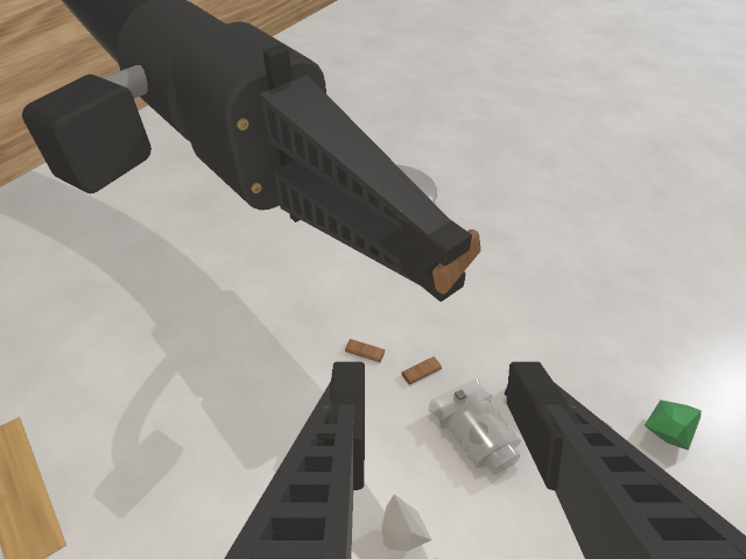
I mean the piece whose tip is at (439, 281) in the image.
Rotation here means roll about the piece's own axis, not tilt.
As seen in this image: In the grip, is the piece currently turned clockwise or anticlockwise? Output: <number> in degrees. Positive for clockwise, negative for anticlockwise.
-15.7
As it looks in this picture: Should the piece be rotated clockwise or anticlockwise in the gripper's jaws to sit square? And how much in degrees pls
15.7° clockwise
